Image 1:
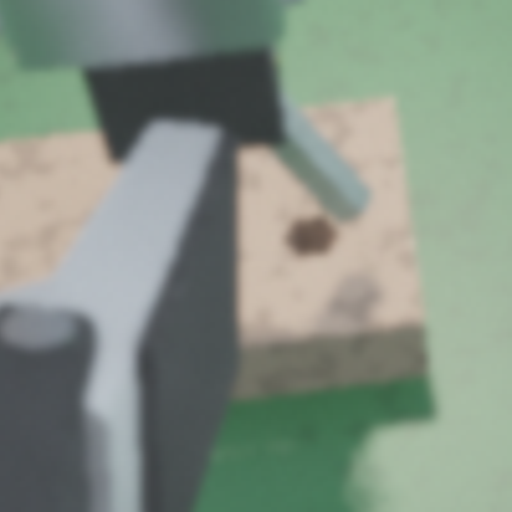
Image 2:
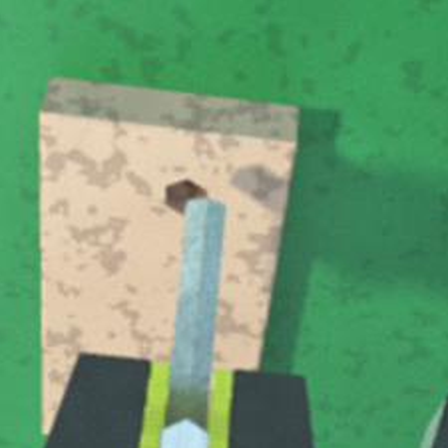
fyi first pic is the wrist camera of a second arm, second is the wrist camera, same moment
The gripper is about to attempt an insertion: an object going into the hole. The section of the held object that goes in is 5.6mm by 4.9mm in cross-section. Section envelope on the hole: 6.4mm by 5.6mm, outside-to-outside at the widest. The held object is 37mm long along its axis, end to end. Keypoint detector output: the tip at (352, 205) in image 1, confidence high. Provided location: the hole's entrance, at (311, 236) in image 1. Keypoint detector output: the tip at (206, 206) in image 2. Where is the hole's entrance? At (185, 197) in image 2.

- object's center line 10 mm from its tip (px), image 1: (300, 149)
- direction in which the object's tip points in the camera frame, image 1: [0.40, 0.50, 0.77]
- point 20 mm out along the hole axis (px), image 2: (172, 298)
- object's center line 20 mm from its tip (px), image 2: (192, 354)
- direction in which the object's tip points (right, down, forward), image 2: [0.07, -0.93, 0.37]
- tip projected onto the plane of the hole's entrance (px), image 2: (210, 171)
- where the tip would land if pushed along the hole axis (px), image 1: (358, 251)
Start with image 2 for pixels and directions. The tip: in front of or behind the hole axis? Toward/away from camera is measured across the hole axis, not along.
in front
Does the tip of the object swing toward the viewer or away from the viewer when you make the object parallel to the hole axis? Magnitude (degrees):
25° away
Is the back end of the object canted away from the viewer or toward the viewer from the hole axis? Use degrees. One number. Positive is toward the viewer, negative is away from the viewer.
-25
